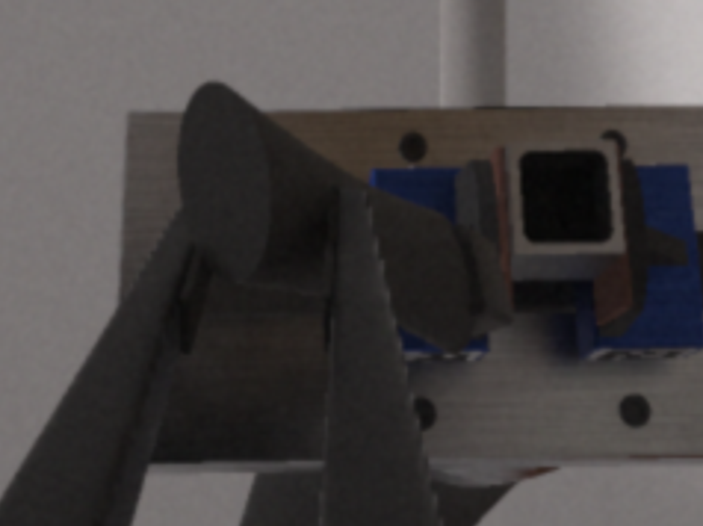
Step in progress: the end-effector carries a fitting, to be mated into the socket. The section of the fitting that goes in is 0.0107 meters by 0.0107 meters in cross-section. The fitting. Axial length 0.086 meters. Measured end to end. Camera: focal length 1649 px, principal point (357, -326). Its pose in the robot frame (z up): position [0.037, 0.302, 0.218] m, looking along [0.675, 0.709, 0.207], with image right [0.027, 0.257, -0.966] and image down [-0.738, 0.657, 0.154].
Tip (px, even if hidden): (467, 292)
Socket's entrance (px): (565, 196)
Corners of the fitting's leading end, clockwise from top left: (421, 262), (494, 242), (513, 323), (438, 343)
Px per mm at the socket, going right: 7.4
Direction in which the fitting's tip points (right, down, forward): [0.30, 0.43, 0.85]
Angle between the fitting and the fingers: 31°
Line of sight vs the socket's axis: 13°
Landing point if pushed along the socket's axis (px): (465, 294)
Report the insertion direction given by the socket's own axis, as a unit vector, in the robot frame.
[0.26, 0.92, 0.28]
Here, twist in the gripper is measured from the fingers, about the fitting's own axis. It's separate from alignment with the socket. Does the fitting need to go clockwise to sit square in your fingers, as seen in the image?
Yes
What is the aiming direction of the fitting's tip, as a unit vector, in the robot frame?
[0.26, 0.96, -0.04]
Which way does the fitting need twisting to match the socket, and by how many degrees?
Clockwise, 11°
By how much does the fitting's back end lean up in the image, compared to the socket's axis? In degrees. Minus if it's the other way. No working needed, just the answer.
0
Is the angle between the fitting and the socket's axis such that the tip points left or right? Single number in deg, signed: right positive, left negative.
19
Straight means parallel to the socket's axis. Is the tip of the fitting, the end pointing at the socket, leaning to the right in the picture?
Yes
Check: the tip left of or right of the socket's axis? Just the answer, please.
Left
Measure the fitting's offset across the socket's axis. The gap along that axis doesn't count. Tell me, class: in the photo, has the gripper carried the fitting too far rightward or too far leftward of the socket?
It has carried it too far leftward.
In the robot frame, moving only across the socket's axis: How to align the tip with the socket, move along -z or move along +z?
-z
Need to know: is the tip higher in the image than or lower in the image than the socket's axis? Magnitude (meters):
Lower, 0.012 m
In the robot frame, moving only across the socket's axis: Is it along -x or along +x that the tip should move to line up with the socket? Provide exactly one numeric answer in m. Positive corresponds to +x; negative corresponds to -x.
0.012
